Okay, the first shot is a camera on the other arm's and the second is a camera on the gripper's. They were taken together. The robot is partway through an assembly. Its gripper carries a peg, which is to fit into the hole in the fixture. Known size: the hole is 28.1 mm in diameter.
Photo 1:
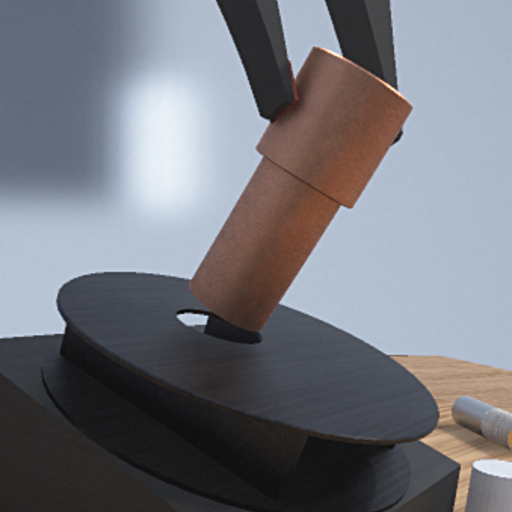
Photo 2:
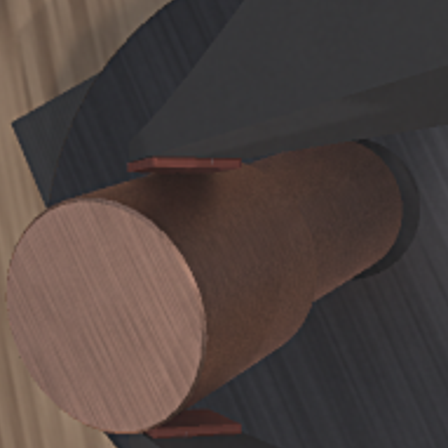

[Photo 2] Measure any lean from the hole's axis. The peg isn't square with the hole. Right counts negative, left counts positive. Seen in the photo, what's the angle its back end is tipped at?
11°
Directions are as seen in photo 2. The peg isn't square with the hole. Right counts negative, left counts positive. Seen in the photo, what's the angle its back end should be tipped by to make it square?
-11°
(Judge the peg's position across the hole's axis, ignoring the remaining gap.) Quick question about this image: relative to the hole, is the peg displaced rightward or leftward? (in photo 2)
It's displaced leftward.
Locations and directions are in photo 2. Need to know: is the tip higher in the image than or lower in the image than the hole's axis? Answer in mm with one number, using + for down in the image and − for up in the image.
-0.5
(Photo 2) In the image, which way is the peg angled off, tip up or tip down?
Tip up
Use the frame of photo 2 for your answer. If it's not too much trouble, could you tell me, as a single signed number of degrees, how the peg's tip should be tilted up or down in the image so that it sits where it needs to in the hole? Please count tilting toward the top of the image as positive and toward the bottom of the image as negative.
-11°
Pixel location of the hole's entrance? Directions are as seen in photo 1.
[219, 325]
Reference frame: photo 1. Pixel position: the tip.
[225, 305]
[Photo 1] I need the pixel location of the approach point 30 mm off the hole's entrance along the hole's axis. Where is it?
[246, 233]
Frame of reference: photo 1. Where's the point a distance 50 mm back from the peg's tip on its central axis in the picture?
[311, 165]
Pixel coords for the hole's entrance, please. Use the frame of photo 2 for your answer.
[348, 208]
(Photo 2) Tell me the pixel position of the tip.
[336, 206]
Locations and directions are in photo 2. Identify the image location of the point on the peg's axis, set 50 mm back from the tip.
[210, 266]
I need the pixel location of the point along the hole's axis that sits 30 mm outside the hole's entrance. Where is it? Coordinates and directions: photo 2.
[312, 208]
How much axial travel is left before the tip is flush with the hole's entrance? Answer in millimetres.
7.0 mm
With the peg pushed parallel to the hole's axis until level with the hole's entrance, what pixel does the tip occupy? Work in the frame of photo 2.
[344, 206]
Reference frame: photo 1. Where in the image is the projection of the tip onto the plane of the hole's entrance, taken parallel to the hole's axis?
[219, 326]
